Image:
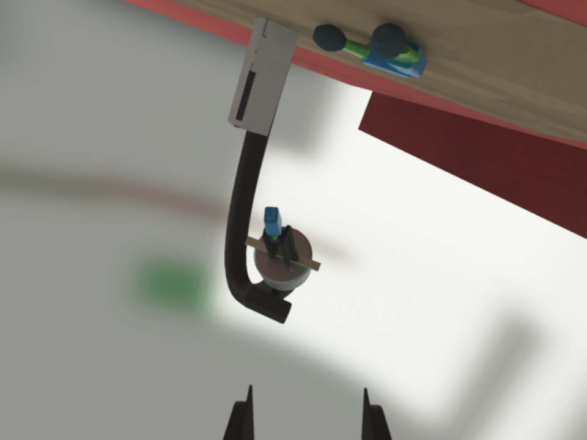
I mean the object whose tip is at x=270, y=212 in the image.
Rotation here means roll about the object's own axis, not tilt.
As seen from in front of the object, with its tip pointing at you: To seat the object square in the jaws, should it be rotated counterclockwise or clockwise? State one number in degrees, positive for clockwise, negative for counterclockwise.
18
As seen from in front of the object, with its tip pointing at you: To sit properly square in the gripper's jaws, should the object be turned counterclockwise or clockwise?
Clockwise
